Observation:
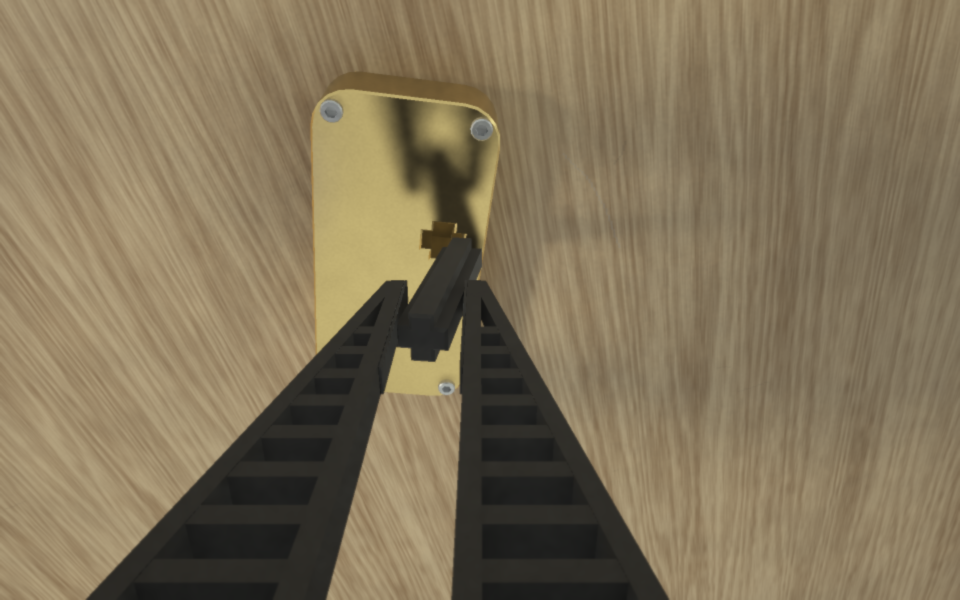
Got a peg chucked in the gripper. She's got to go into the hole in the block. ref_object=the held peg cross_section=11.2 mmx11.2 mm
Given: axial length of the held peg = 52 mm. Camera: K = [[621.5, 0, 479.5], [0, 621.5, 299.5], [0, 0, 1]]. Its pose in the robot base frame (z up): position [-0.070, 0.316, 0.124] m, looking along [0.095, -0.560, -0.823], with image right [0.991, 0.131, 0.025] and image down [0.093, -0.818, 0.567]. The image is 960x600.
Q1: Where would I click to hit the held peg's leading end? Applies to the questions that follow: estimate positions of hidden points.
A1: [462, 255]

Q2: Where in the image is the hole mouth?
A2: [442, 242]

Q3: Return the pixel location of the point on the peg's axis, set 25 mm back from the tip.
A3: [446, 289]

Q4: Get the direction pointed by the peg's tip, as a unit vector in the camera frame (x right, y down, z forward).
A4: [0.14, -0.40, 0.91]

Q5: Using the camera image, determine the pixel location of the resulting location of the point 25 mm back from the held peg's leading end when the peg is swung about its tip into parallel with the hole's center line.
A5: [463, 306]

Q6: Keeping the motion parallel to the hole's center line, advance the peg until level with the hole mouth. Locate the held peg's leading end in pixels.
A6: [462, 253]

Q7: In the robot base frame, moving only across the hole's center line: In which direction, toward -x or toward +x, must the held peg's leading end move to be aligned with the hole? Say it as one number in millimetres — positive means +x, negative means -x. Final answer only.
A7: -6.1

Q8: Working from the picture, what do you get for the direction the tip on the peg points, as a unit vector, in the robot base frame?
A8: [0.19, -0.16, -0.97]

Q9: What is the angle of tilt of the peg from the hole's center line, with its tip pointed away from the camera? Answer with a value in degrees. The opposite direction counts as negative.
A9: 10

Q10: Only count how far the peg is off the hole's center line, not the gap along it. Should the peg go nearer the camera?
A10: Yes

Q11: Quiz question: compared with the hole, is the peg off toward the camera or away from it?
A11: Away from it

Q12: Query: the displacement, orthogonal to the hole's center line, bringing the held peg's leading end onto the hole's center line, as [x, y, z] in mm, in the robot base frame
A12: [-6.1, 3.0, 0.0]

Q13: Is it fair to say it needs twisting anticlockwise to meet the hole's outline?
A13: No

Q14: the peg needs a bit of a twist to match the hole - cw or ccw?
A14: cw

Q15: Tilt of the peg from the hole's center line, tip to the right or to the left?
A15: Right

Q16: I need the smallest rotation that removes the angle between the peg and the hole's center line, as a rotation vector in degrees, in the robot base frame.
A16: [9, 11, 0]
